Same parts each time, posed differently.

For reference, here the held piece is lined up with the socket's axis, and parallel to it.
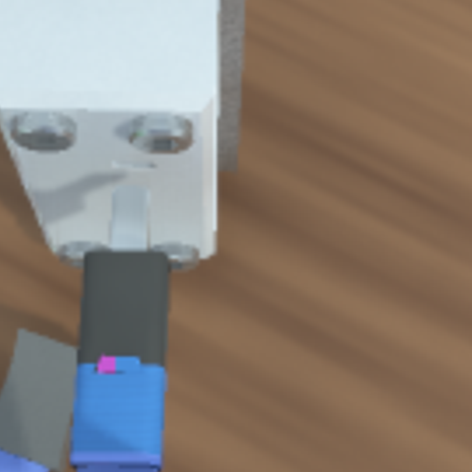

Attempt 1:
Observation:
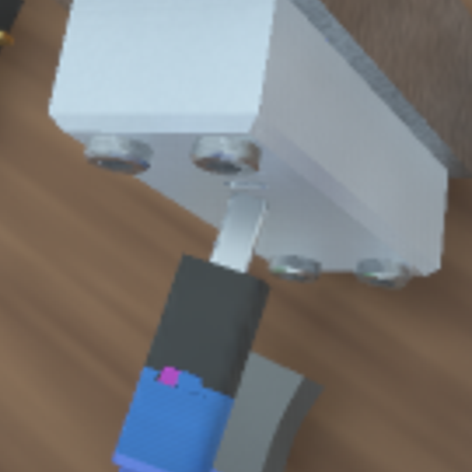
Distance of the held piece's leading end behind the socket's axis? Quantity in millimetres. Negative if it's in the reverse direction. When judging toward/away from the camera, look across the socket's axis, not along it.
+1.5
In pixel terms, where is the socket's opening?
[246, 184]
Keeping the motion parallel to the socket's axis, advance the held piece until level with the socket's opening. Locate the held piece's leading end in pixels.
[252, 189]

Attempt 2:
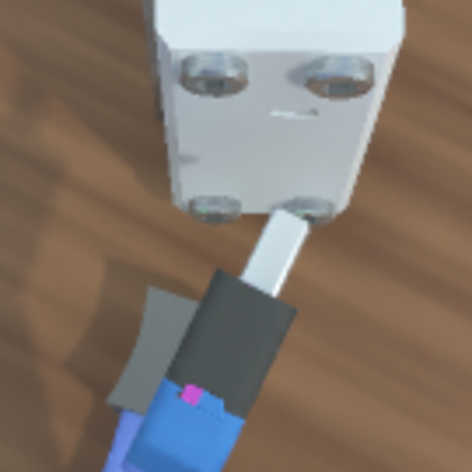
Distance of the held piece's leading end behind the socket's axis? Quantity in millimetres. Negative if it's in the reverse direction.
+1.9
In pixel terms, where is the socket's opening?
[294, 113]
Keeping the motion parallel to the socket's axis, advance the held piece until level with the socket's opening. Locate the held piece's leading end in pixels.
[292, 119]

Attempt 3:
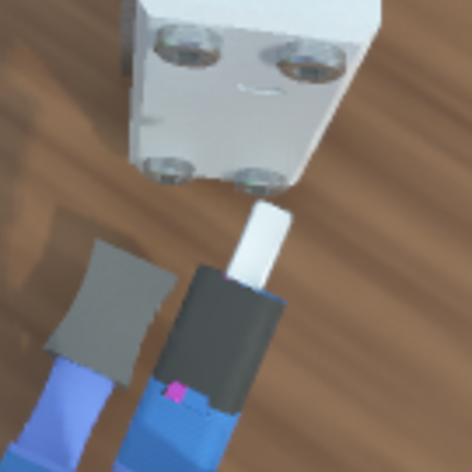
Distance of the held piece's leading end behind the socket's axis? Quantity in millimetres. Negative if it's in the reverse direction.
-1.1
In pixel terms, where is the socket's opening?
[261, 89]
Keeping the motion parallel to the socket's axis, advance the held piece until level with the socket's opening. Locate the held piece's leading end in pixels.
[286, 88]

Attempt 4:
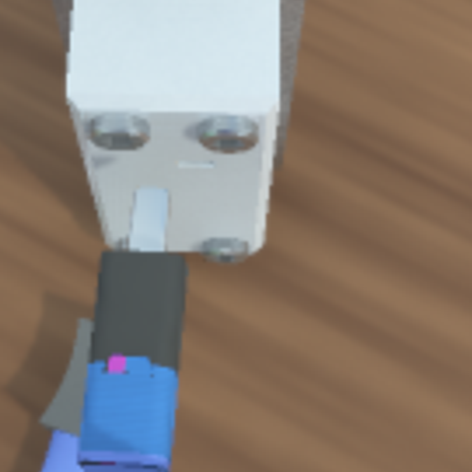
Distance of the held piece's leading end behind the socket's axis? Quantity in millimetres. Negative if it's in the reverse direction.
-8.6
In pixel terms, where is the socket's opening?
[196, 163]
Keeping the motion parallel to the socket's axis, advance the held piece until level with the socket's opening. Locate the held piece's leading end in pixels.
[155, 136]

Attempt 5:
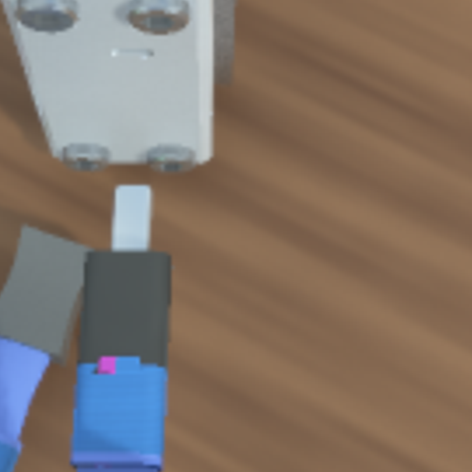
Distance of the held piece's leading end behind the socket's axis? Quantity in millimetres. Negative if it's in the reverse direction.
-0.8
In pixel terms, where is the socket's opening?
[132, 52]
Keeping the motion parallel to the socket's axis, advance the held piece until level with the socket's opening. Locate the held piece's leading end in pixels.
[141, 50]

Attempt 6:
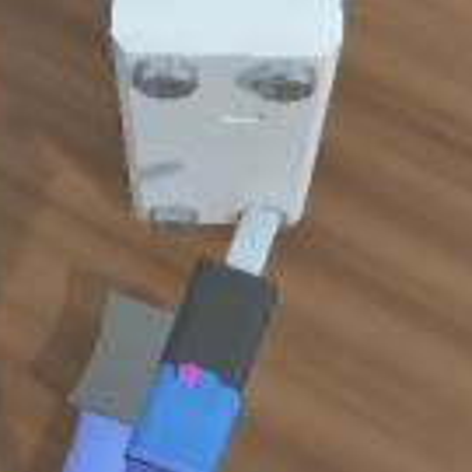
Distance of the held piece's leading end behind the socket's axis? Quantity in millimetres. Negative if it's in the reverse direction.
+3.3
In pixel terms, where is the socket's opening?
[244, 118]
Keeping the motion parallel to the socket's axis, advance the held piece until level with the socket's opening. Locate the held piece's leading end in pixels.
[264, 129]
